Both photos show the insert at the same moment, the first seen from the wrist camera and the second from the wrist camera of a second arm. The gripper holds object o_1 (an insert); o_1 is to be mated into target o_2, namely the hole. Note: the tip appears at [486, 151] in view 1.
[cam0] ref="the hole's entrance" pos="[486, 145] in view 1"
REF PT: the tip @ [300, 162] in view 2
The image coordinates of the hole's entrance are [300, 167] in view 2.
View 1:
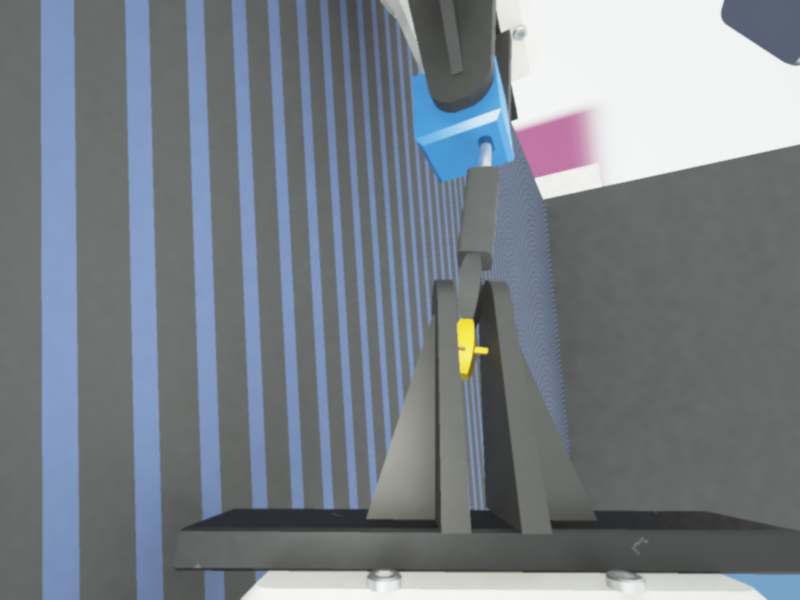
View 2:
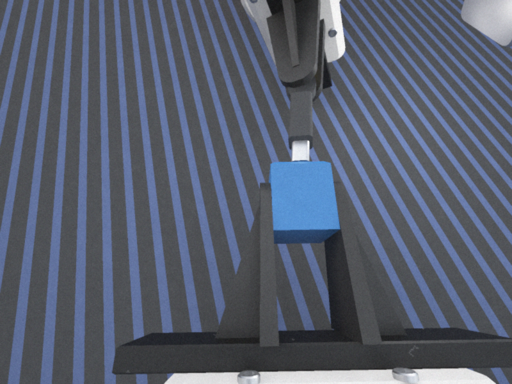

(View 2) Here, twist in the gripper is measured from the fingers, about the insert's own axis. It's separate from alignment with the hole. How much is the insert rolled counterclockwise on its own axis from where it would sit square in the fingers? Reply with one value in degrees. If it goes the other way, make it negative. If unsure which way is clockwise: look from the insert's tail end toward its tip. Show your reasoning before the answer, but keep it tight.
Across its tip, its midline runs from [291, 162] to [309, 162]
Square in the fingers, that would run from [291, 164] to [309, 160]
So it's rolled about 13° counterclockwise
So: 13
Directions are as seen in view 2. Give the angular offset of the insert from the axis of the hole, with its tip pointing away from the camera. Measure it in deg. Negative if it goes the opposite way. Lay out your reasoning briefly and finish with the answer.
Tip at [300, 162]
30 mm back along its center line: [301, 105]
If it were straight, that would be at [294, 96]
The difference has a component of 8.8 px farther from the camera
At about 1.74 px/mm, that's 8.8 / 1.74 = 5.1 mm
Its tail end leans asin(5.1 / 30) = 10° that way, so its tip points closer to the camera
So: -10
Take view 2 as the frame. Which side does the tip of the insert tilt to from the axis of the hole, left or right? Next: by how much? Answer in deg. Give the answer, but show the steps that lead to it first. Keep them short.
Tip at [300, 162]
30 mm back along its center line: [301, 105]
If it were straight, that would be at [294, 96]
The difference has a component of 6.3 px right
At about 2.49 px/mm, that's 6.3 / 2.49 = 2.5 mm
Its tail end leans asin(2.5 / 30) = 5° that way, so its tip points left
So: left, 5°
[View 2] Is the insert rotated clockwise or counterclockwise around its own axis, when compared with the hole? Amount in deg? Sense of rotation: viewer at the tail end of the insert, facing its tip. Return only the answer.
clockwise, 11°
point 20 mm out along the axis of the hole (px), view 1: [493, 209]
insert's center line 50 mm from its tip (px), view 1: [467, 326]
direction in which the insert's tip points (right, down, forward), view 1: [0.16, -0.92, 0.36]
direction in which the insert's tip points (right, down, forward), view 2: [-0.10, 0.87, -0.49]
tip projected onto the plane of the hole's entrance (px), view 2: [300, 167]
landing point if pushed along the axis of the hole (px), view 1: [485, 145]
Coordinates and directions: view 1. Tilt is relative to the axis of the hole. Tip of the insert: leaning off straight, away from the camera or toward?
Away
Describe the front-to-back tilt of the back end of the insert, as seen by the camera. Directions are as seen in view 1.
Leaning toward the camera
